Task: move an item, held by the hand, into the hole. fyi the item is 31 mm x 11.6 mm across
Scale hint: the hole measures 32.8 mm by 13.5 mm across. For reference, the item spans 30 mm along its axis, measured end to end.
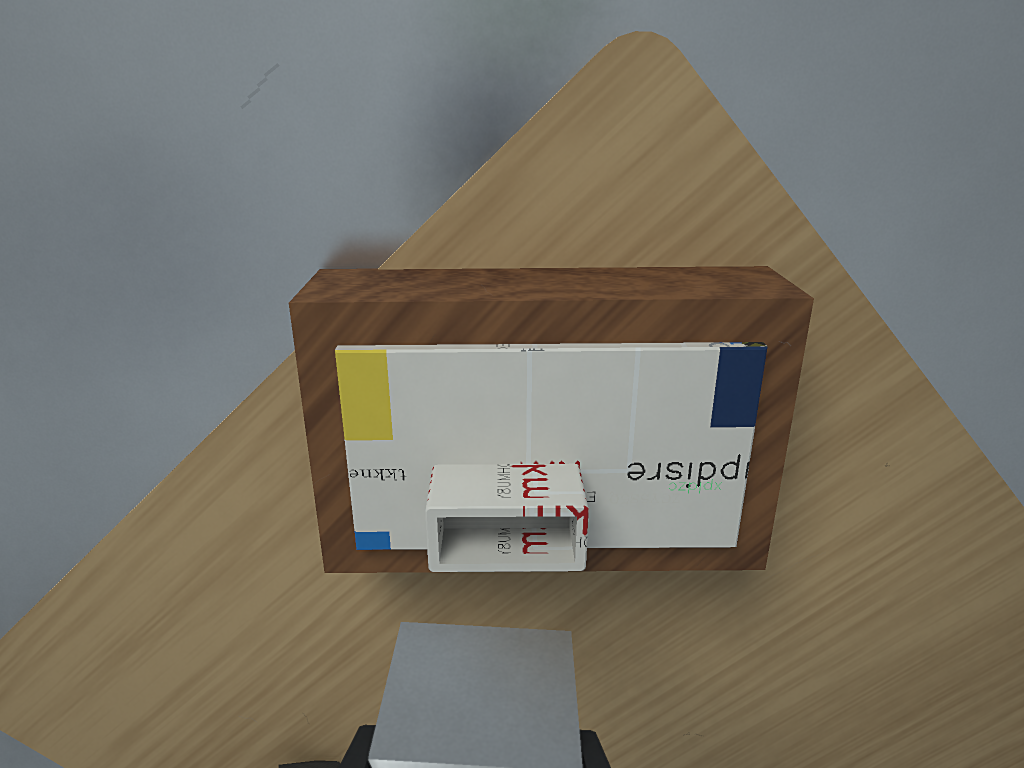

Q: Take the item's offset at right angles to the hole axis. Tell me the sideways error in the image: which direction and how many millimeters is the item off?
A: Left, 5 mm
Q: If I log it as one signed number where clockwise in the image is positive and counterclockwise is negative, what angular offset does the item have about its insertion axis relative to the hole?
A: 2.3°
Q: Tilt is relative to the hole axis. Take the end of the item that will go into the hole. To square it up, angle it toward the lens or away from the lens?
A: Toward the lens
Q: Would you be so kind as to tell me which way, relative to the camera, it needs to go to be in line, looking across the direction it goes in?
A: Away from the camera
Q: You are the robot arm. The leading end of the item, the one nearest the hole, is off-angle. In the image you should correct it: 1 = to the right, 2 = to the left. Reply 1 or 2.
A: 2
